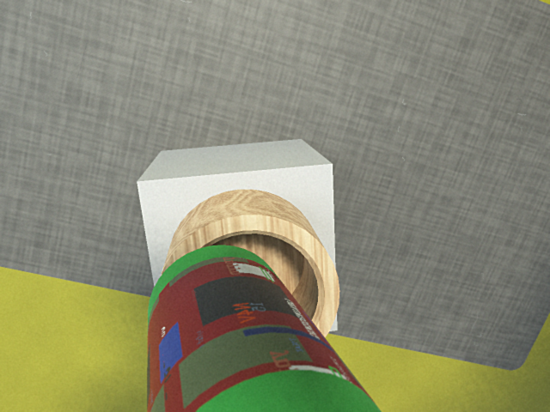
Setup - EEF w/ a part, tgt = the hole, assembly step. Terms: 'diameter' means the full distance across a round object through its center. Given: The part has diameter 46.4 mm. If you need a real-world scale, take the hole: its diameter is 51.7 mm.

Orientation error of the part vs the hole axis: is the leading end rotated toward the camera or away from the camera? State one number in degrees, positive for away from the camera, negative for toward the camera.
+4
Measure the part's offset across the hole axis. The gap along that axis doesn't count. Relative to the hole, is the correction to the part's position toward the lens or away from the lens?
Away from the lens
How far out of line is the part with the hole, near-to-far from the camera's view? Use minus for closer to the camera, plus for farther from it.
-2 mm
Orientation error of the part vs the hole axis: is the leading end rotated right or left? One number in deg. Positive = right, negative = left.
-9
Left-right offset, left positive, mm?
12 mm
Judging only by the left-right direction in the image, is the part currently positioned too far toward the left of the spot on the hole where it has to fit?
Yes
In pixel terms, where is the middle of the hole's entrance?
(250, 301)
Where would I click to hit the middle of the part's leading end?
(216, 307)
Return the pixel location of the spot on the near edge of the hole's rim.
(247, 235)
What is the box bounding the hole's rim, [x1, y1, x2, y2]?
[178, 235, 319, 361]
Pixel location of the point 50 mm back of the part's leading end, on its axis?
(247, 395)
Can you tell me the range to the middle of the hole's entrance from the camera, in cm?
16.5 cm
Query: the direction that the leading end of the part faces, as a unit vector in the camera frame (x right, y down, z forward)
[-0.27, -0.21, 0.94]
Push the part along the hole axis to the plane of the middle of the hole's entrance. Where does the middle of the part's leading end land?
(217, 298)
